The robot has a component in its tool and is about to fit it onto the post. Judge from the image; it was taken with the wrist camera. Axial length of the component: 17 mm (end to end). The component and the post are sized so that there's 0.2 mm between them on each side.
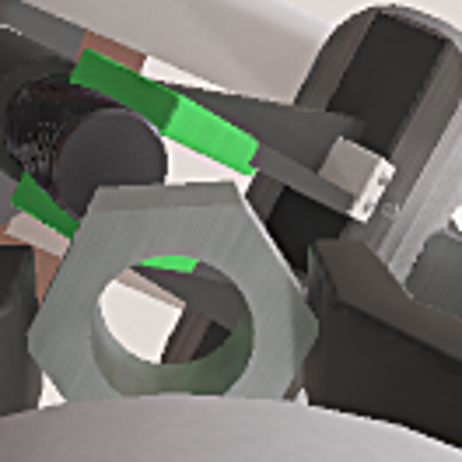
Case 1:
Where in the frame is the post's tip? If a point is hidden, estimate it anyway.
x=112, y=170
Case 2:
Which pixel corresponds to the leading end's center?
x=171, y=296
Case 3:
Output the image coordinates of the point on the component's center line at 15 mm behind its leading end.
x=172, y=330
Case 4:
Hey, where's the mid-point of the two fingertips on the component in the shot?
x=172, y=318
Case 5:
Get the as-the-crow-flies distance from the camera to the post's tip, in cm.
15.2 cm
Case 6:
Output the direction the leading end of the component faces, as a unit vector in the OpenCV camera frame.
[0.00, -0.27, 0.96]
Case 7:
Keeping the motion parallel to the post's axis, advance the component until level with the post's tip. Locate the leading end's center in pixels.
x=116, y=244
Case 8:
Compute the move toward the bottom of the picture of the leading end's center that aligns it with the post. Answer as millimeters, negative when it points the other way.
-12.4
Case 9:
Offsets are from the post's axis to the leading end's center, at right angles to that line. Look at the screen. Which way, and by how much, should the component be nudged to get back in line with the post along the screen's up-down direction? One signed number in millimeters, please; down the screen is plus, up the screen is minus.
-12.4 mm
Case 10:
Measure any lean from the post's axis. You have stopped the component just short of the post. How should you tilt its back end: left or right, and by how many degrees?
Right, 22°
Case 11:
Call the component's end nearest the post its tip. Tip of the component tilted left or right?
Right
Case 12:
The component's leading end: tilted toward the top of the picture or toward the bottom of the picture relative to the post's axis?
down
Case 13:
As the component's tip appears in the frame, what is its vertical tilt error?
Tip tilted down
